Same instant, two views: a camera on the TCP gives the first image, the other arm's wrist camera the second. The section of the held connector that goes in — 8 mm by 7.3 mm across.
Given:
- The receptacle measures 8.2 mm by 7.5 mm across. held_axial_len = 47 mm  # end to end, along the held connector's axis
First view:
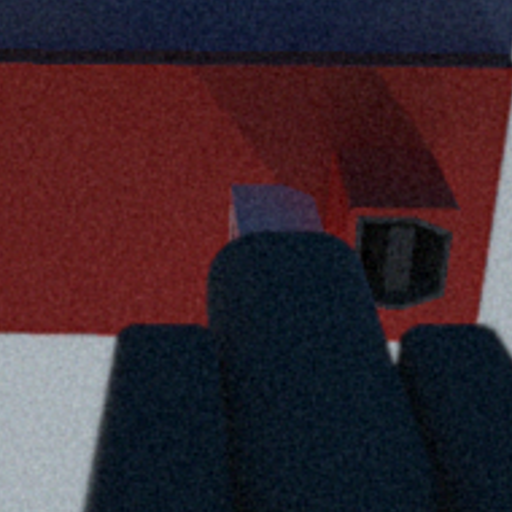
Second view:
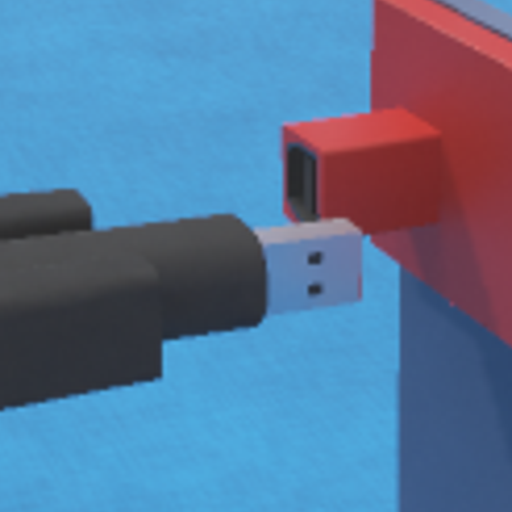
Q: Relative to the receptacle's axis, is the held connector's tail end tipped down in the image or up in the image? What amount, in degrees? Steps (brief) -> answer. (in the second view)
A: Tip at (348, 255)
10 mm back along its center line: (263, 267)
If it were straight, that would be at (265, 270)
The difference has a component of 3.5 px up in the image
At about 9.6 px/mm, that's 3.5 / 9.6 = 0.4 mm
Its tail end leans asin(0.4 / 10) = 2° that way, so its tip points down in the image
=> Up, 2 degrees
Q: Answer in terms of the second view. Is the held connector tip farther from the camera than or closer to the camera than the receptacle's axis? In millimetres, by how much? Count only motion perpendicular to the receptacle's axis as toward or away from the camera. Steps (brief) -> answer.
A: The second view: tip at (348, 255), receptacle at (302, 184)
The first view: tip at (269, 224), receptacle at (400, 263)
Let g be the gap along the axis, d the offset away from the second view's camera, and s the offset downward in the second view
s ≈ 8.4 mm
In the second view it looks -3.7 mm out along the axis: 0.91 g + 0.41 d - 0.01 s = -3.7
In the first view it looks -9.7 mm across the axis (right is positive): 1.0 d - 0.02 s = -9.7
Solving: g = 0.3 mm, d = -9.5 mm
=> Closer, 9.5 mm
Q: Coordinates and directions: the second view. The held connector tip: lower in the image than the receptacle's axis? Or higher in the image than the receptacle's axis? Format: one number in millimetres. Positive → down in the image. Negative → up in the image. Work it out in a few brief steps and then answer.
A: Tip at (348, 255), receptacle at (302, 184)
Gap along the axis ≈ 0.3 mm
Pushed straight in, it lands at (351, 254)
Its miss has a component of 77.6 px down in the image
Scale that way ≈ 9.27 px/mm
Offset = 77.6 / 9.27 = 8.4 mm
=> 8.4
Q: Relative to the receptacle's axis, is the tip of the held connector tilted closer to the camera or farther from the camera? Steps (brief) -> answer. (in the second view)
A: Tip at (348, 255)
10 mm back along its center line: (263, 267)
If it were straight, that would be at (265, 270)
The difference has a component of 1.0 px farther from the camera
At about 3.65 px/mm, that's 1.0 / 3.65 = 0.3 mm
Its tail end leans asin(0.3 / 10) = 2° that way, so its tip points closer to the camera
=> Closer
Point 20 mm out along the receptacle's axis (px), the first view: (439, 379)
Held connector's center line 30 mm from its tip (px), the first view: (309, 414)
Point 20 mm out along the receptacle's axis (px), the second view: (134, 211)
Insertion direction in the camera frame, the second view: [0.85, -0.24, 0.47]
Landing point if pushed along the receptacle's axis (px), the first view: (269, 222)
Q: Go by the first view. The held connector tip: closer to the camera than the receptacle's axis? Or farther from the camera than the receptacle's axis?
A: Closer
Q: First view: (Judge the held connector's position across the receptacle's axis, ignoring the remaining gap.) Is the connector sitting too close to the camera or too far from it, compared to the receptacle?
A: Too close
